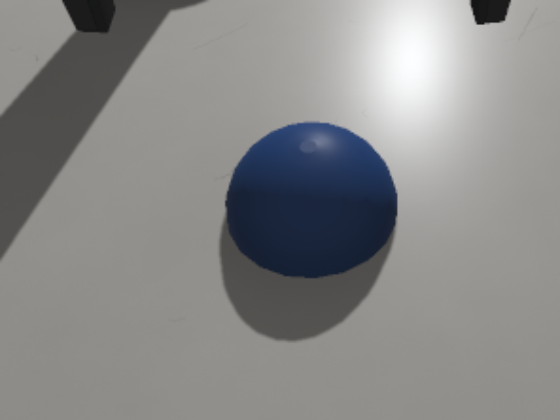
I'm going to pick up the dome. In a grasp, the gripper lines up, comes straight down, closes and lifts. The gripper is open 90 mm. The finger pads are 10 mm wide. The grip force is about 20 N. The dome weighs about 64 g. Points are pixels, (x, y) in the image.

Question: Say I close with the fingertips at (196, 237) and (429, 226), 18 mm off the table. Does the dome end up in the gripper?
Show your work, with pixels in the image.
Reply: Way in: clear.
The fingers overlap it by 11 mm from their tips.
They meet a corner or a slope.
That's too steep for friction to hold.
Answer: No.
